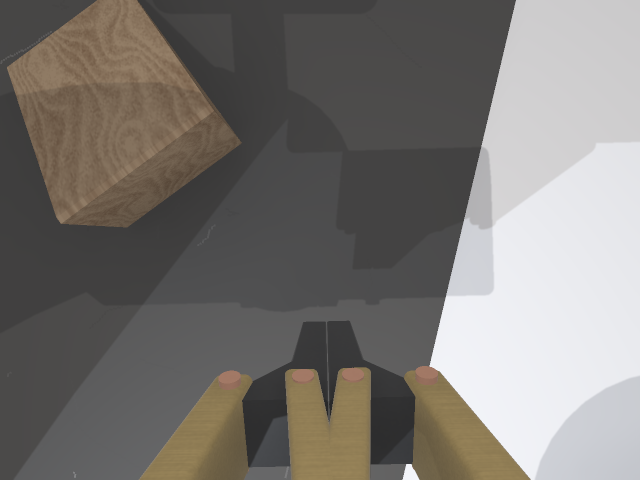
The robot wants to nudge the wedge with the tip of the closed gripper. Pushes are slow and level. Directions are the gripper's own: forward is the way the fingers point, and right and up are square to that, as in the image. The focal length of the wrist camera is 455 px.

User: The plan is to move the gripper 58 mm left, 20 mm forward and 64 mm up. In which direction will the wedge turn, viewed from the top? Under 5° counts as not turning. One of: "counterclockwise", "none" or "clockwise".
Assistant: none

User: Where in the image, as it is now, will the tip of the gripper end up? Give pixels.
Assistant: [108, 111]
